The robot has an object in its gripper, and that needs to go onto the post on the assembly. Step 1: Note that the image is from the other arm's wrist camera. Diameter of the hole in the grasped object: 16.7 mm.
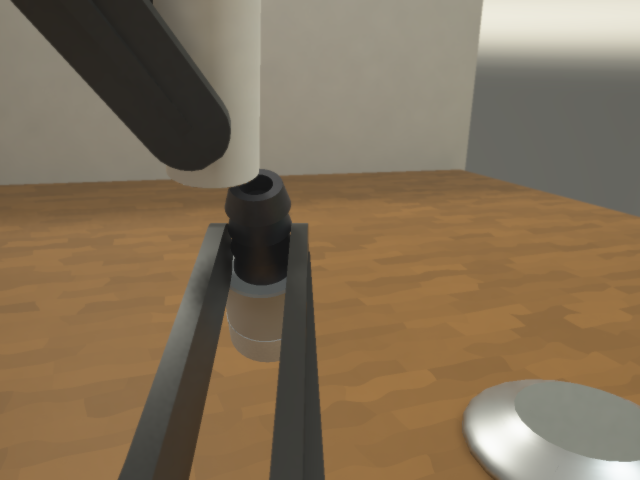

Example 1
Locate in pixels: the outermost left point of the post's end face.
x=229, y=187
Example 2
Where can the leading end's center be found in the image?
x=213, y=170
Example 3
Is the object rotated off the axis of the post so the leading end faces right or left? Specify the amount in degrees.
6.0 degrees left
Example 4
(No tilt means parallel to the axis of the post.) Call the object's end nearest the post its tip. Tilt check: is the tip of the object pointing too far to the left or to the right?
left
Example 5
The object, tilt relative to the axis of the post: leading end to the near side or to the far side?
near side
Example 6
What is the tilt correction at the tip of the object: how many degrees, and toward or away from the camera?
12.9° away from the camera
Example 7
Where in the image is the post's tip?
x=256, y=184
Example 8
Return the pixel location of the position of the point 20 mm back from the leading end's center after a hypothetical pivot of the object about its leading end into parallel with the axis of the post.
x=200, y=92
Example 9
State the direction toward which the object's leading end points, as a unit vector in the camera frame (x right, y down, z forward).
[-0.06, 0.87, 0.49]
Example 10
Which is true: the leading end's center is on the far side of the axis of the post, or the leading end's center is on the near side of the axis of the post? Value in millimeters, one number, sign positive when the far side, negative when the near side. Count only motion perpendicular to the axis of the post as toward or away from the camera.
2.3
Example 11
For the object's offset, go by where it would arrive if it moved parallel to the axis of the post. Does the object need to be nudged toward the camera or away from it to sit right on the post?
Toward it
